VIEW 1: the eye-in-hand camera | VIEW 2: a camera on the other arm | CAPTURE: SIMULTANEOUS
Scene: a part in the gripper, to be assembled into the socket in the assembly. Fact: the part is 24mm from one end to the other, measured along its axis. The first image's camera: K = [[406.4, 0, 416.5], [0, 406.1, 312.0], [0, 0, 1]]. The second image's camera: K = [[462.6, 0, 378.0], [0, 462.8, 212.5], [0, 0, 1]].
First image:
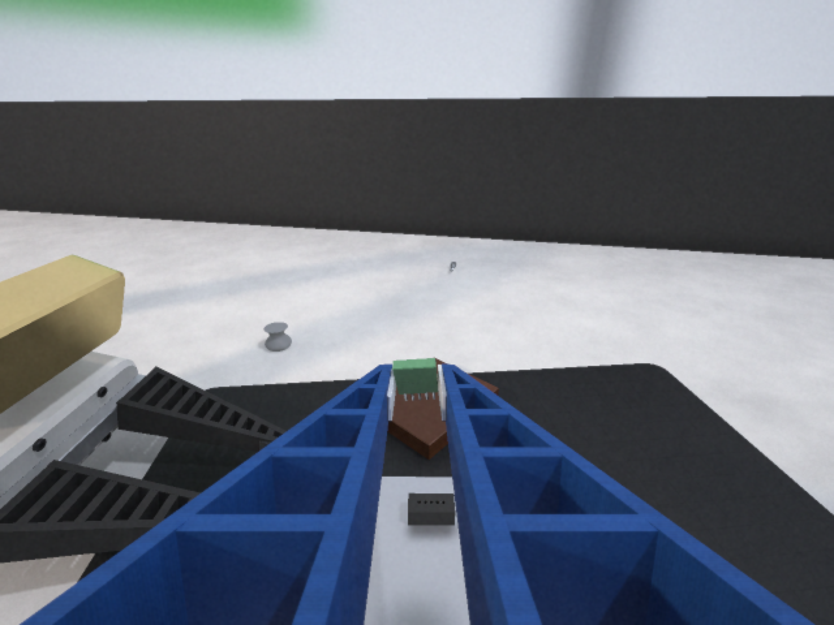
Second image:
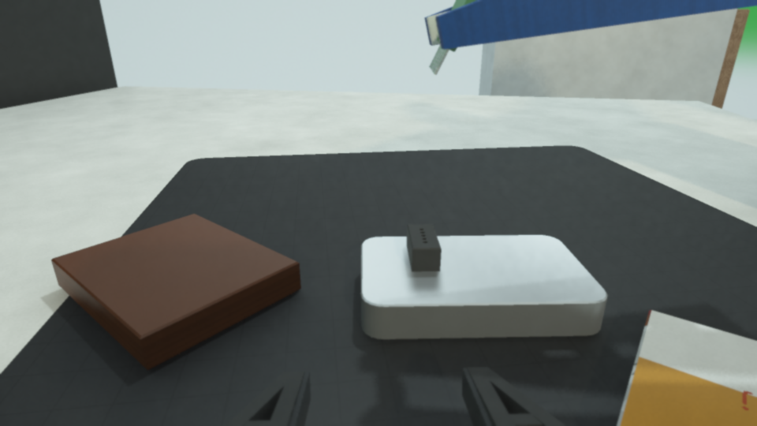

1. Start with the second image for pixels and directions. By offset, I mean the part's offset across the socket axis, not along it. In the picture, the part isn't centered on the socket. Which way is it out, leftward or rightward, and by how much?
Rightward, 0.7 mm

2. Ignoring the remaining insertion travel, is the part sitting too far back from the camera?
No.

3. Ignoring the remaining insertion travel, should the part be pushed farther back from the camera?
Yes.

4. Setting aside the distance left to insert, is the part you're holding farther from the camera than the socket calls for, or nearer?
Nearer

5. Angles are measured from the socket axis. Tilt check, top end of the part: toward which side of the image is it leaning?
Right

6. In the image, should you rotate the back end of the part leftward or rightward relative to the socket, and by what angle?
Leftward, 25°

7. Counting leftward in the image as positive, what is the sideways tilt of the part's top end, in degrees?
-25°
